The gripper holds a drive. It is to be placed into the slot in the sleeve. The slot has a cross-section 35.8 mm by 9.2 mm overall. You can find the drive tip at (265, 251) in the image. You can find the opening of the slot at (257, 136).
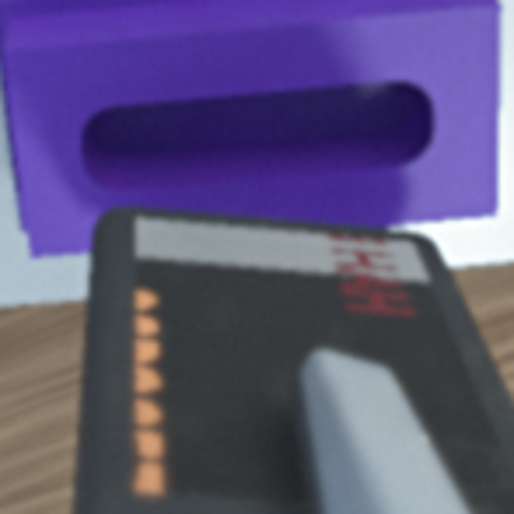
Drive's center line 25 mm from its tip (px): (287, 358)
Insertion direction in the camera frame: [0.00, -0.47, 0.88]
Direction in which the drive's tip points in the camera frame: [0.00, -0.44, 0.90]
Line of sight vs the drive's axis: 22°
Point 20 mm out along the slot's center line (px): (273, 212)
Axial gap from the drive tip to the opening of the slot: 7.8 mm
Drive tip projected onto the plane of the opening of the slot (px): (259, 221)
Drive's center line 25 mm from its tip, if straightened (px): (287, 369)

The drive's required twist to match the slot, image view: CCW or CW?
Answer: CCW

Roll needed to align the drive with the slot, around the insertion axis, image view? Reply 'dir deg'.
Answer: ccw 11

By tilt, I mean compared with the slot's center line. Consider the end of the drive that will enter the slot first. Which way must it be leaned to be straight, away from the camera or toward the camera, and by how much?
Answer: Toward the camera, 2°

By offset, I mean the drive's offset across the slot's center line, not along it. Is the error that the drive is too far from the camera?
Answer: Yes
